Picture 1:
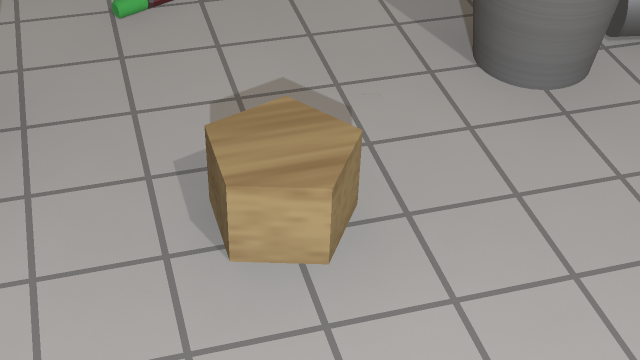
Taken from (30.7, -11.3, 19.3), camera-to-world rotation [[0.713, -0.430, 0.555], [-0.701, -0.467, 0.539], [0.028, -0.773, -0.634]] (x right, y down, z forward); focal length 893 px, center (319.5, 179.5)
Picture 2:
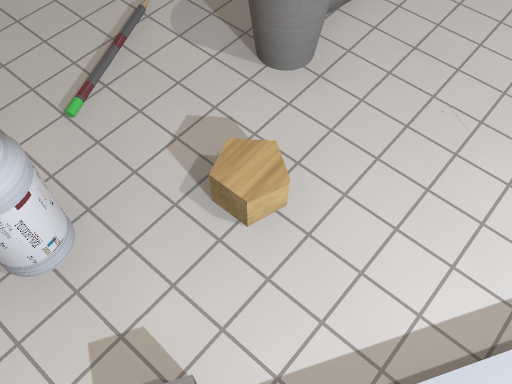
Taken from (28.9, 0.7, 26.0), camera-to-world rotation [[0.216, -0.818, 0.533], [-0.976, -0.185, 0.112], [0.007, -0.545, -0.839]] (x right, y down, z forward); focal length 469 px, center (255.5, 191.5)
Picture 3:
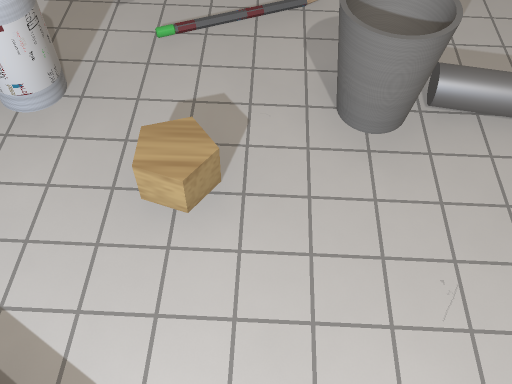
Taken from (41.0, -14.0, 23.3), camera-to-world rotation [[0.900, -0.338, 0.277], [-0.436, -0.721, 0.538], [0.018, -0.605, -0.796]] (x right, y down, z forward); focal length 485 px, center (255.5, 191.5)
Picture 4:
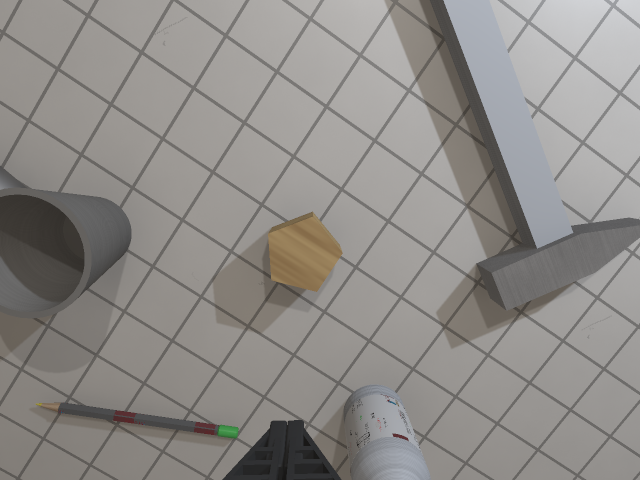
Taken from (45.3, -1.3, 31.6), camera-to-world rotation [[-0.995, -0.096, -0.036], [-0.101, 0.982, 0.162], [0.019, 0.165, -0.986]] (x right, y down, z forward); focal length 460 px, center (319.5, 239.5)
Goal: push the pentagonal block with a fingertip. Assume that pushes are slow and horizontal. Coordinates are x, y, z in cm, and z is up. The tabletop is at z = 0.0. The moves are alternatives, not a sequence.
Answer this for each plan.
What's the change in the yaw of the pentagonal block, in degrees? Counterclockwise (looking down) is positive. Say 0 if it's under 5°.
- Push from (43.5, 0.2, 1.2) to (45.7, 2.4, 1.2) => 33
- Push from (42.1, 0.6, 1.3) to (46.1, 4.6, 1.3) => 35
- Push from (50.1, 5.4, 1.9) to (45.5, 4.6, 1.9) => 0
